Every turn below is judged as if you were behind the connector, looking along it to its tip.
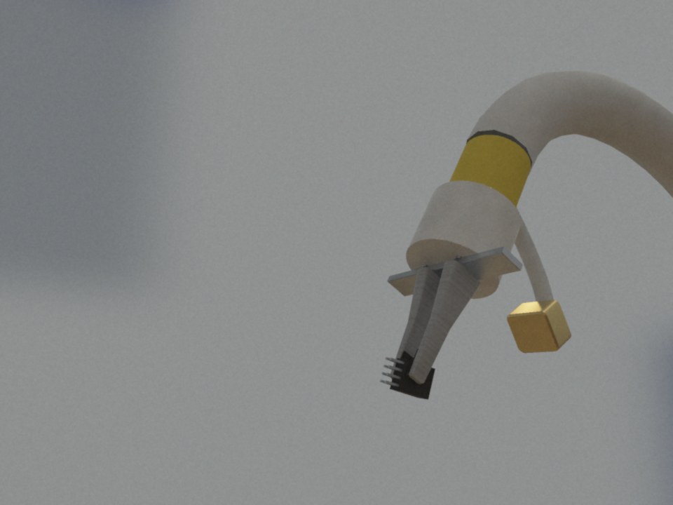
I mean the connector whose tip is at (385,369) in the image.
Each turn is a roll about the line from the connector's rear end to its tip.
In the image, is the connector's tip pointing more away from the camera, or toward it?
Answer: toward

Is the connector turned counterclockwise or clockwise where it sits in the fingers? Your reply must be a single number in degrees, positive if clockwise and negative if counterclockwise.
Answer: -9
